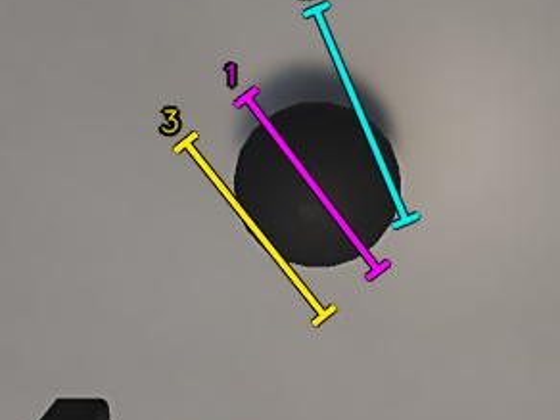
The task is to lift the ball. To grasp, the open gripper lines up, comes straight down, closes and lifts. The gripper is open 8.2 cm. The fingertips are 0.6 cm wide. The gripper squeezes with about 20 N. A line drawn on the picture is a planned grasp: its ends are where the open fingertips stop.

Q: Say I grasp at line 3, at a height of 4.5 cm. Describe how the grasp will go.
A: It slips out as the fingers close.
